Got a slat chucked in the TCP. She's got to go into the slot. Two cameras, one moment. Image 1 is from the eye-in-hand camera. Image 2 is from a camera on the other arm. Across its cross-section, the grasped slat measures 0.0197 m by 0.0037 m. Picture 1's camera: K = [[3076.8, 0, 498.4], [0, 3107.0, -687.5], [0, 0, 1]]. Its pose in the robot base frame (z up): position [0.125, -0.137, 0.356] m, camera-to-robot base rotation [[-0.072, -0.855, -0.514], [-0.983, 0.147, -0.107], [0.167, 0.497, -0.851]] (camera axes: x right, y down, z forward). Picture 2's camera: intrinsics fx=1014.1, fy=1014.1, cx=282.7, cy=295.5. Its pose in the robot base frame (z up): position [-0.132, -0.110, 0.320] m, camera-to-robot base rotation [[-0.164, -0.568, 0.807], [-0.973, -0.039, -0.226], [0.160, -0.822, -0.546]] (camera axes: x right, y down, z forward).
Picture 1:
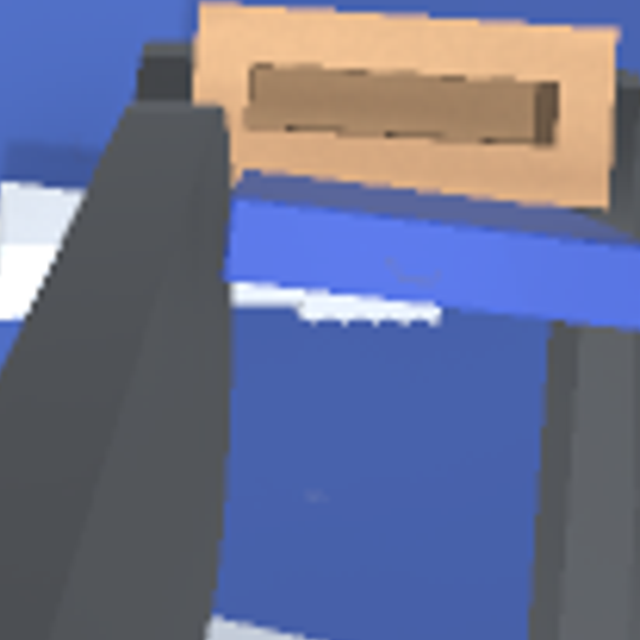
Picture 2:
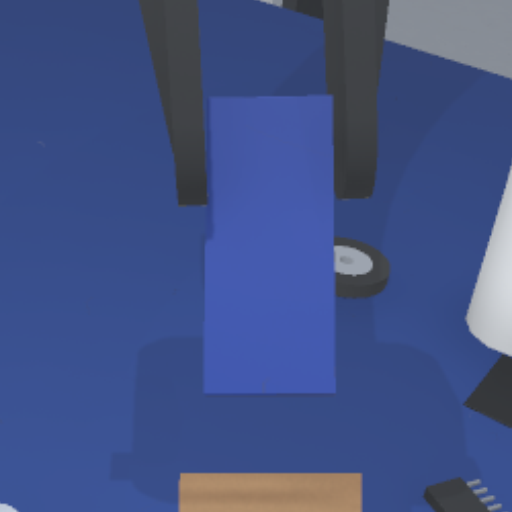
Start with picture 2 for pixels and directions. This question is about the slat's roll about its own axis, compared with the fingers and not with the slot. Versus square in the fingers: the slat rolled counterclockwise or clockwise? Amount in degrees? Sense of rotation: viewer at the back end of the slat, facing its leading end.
6 degrees clockwise
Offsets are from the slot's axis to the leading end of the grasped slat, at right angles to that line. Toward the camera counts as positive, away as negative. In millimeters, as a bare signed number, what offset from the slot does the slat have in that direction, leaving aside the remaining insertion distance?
6.6
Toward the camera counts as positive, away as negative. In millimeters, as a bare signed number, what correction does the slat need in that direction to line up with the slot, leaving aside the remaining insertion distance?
-6.6
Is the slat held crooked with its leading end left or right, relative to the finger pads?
Left
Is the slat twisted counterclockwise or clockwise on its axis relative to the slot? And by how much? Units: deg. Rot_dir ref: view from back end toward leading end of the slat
3 degrees clockwise
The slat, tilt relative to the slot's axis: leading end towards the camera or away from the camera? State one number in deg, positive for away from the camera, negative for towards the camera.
0
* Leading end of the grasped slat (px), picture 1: [401, 220]
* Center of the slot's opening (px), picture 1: [403, 105]
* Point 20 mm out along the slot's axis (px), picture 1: [416, 107]
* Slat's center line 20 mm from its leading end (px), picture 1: [415, 235]
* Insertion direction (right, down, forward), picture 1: [-0.07, 0.24, 0.97]
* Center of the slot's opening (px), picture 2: [271, 473]
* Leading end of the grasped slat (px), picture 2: [270, 395]
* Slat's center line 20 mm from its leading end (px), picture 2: [270, 265]
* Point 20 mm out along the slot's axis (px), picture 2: [271, 345]
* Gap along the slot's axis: 11.6 mm
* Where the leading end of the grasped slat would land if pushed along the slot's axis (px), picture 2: [269, 473]
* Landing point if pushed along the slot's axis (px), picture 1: [394, 212]
